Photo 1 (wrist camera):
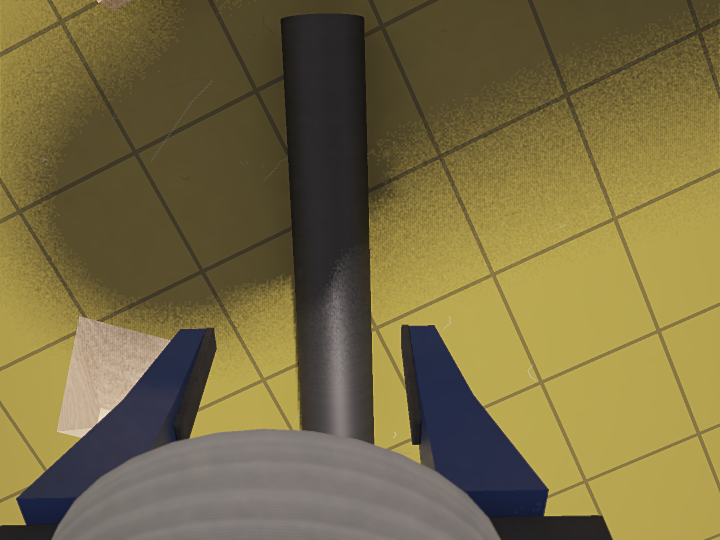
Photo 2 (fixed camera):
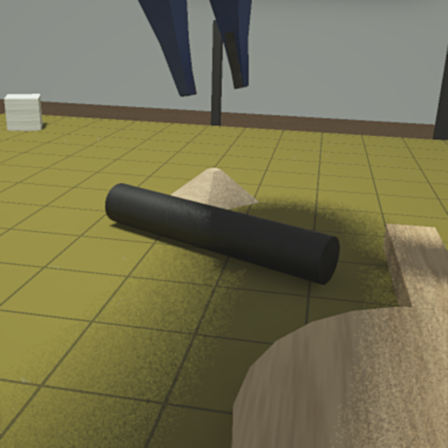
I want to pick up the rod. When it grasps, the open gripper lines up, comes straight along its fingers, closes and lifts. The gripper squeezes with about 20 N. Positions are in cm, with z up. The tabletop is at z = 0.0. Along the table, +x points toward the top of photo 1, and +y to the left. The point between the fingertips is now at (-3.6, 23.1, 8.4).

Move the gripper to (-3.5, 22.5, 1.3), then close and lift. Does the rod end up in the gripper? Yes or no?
Yes

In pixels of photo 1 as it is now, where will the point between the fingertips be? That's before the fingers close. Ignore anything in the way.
(342, 252)

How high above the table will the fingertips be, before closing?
1.3 cm

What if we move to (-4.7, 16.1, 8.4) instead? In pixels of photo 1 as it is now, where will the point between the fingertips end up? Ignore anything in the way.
(642, 381)

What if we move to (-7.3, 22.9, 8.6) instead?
(321, 499)

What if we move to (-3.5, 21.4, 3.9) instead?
(382, 272)
